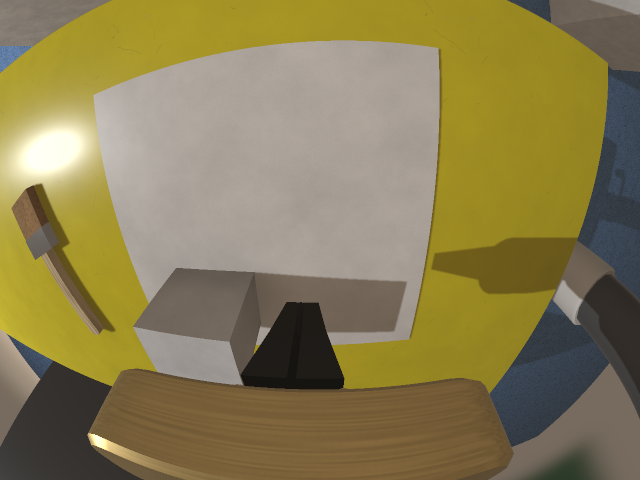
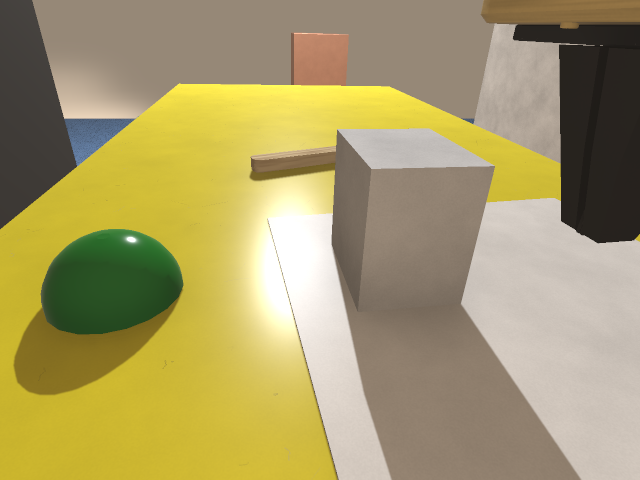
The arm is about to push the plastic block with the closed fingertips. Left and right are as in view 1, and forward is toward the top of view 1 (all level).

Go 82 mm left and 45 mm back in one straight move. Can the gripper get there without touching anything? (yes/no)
no
